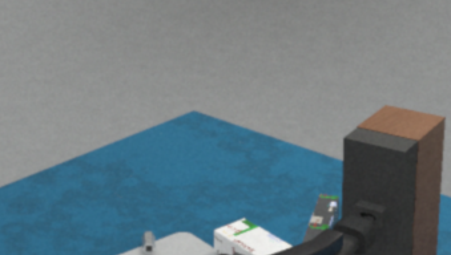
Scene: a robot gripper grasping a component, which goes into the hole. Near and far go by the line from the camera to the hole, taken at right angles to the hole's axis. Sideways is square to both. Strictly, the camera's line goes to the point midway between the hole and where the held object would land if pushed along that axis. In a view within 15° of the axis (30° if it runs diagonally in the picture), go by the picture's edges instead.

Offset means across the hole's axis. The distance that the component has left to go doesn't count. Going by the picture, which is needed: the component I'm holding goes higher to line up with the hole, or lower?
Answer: higher
